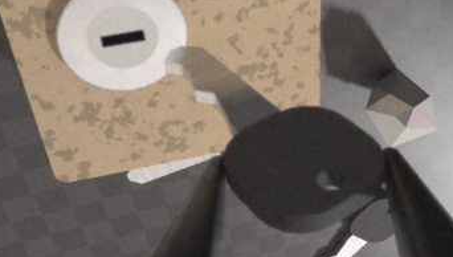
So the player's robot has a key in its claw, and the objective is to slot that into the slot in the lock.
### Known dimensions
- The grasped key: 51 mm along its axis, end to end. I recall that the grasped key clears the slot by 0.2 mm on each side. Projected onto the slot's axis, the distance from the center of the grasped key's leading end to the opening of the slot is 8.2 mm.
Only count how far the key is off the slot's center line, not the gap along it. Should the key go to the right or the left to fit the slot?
It should go to the left.

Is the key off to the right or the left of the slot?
It's off to the right.
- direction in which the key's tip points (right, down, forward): [-0.57, -0.44, 0.69]
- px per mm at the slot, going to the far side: 4.3
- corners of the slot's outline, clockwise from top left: (99, 36), (143, 29), (145, 40), (102, 47)
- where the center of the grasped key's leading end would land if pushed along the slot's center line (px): (170, 32)

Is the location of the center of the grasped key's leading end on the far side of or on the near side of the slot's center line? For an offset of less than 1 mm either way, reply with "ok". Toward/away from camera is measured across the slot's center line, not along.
ok
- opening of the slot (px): (123, 38)
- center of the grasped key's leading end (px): (175, 53)
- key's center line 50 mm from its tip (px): (344, 199)
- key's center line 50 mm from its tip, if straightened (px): (224, 249)
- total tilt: 21 degrees
